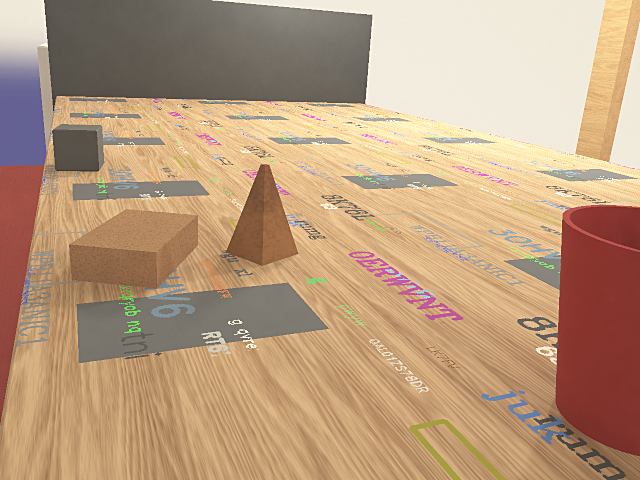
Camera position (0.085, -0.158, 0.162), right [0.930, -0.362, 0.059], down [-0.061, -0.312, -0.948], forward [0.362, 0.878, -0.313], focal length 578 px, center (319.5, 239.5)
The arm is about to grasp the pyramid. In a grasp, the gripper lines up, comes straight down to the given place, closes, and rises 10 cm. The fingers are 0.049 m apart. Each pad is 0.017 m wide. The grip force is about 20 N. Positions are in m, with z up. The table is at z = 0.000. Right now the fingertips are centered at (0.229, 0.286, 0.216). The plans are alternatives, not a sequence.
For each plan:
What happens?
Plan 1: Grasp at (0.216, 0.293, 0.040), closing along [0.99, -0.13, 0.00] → It slips out as the fingers close.
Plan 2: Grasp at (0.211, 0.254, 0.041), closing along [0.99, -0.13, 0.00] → It slips out as the fingers close.
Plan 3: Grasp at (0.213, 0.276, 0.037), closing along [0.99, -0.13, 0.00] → It's held firmly, and lifts cleanly.
